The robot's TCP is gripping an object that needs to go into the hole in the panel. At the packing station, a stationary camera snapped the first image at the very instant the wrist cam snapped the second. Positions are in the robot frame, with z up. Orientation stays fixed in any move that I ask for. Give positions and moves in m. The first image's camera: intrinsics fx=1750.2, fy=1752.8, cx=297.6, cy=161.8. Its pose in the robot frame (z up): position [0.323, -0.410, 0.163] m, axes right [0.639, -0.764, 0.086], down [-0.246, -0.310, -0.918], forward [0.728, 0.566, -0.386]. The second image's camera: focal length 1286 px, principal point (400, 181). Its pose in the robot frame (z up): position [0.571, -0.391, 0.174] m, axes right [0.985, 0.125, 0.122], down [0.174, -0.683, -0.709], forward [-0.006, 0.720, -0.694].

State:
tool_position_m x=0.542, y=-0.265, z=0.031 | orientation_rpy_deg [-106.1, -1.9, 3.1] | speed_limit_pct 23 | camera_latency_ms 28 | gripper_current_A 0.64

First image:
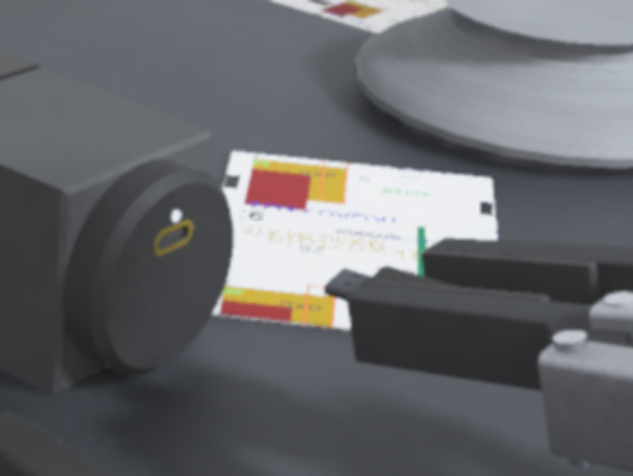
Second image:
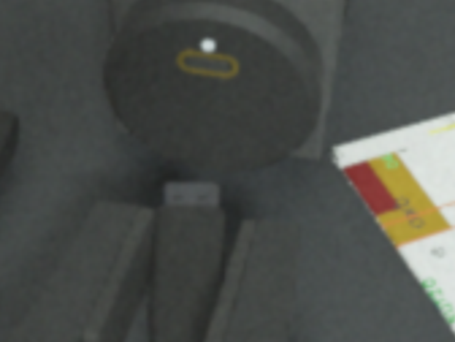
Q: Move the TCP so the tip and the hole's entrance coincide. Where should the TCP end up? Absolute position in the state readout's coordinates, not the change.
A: x=0.537, y=-0.232, z=0.029
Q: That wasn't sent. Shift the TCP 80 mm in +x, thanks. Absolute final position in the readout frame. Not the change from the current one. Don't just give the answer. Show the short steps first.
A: Now at x=0.542, y=-0.265, z=0.031
Move by x=0.080, y=0.000, z=0.000
x: 0.542 + 0.080 = 0.622
y: -0.265 + 0.000 = -0.265
z: 0.031 + 0.000 = 0.031
Answer: x=0.622, y=-0.265, z=0.031
